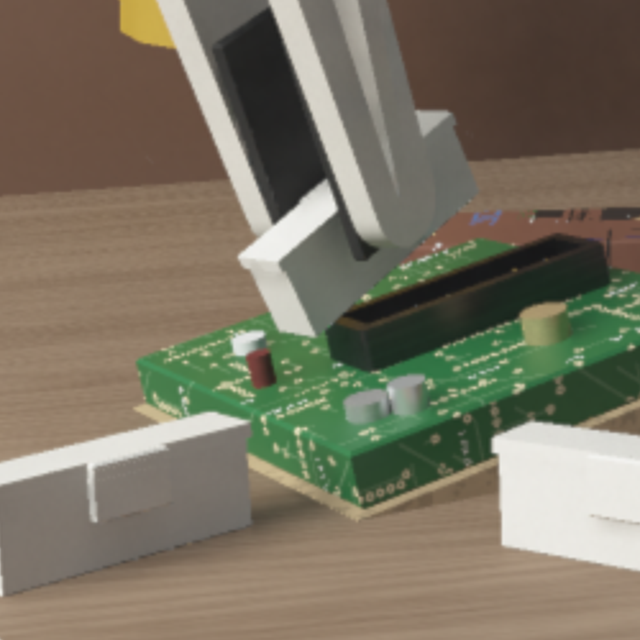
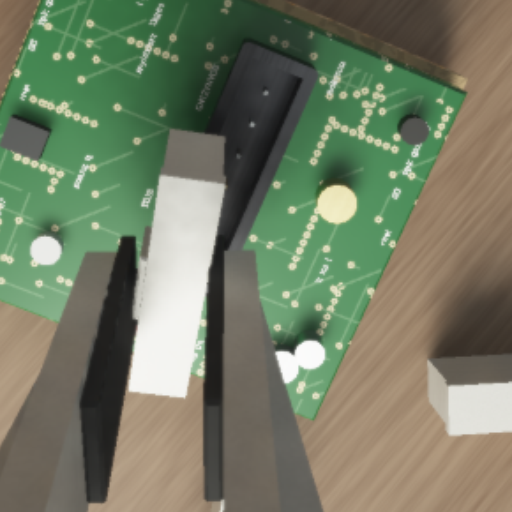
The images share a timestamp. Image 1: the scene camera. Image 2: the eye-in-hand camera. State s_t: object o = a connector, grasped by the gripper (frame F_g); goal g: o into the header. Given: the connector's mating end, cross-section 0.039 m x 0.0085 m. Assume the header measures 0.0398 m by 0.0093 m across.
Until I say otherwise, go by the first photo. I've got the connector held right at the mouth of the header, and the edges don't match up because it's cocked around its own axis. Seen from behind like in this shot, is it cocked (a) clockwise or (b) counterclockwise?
b
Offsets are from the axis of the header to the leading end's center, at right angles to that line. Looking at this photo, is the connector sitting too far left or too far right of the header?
It's sitting too far left.
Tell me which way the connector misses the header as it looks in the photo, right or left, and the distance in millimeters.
Left, 12 millimeters
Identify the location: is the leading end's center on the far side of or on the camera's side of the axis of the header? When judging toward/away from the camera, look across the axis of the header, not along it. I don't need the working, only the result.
Camera's side
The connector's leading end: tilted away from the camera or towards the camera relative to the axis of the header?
Away
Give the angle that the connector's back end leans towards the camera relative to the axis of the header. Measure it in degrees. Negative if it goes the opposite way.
+12
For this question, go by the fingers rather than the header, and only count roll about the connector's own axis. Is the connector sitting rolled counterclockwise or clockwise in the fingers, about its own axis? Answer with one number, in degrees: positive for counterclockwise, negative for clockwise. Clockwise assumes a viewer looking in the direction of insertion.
-9
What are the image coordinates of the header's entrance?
(463, 279)
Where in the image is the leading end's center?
(381, 261)
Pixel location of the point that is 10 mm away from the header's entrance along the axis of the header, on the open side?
(451, 218)
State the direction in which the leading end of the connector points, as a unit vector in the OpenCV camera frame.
[0.39, 0.79, 0.46]
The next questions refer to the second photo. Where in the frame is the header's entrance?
(231, 174)
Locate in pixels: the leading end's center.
(180, 233)
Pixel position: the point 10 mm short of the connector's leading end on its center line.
(176, 274)
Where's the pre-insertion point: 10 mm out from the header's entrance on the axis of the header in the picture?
(231, 193)
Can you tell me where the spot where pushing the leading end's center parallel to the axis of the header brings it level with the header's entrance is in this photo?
(183, 221)
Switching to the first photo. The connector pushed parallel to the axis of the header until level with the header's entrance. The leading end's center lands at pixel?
(389, 297)
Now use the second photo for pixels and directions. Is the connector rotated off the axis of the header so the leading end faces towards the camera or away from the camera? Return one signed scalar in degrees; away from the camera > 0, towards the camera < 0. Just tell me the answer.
-16
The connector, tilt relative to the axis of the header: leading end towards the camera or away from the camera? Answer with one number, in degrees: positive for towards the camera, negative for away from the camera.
+16
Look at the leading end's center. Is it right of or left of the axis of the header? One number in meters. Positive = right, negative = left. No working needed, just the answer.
-0.007
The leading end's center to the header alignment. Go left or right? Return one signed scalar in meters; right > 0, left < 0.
+0.007
